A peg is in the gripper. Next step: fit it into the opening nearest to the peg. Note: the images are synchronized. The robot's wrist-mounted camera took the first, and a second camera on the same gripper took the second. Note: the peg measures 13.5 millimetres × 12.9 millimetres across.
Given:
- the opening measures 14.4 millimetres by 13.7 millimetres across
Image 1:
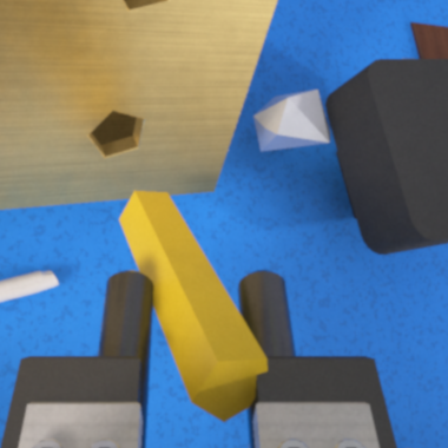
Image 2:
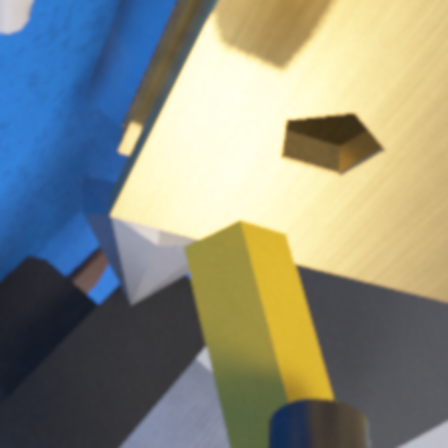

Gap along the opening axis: 0.017 m
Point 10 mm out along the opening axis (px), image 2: (326, 206)
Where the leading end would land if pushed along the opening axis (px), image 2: (243, 139)
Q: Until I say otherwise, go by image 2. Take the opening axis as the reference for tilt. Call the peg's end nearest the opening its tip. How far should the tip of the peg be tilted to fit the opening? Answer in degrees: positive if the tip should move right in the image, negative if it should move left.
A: +17.2°
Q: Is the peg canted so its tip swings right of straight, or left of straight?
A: Left
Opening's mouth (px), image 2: (329, 144)
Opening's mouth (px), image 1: (118, 134)
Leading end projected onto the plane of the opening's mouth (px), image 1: (128, 167)
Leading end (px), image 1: (147, 212)
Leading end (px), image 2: (233, 248)
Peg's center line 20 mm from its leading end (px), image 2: (269, 389)
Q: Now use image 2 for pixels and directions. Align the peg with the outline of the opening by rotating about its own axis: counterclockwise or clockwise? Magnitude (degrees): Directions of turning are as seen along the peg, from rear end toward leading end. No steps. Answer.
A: Clockwise, 13.4°
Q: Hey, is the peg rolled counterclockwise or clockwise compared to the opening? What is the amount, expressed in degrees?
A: Counterclockwise, 13.4°
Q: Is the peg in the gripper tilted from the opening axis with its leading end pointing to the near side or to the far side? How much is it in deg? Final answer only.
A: Near side, 0.2°
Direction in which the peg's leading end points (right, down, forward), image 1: [-0.30, -0.42, 0.86]
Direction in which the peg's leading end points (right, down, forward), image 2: [-0.24, -0.88, 0.42]
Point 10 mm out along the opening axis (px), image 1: (129, 160)
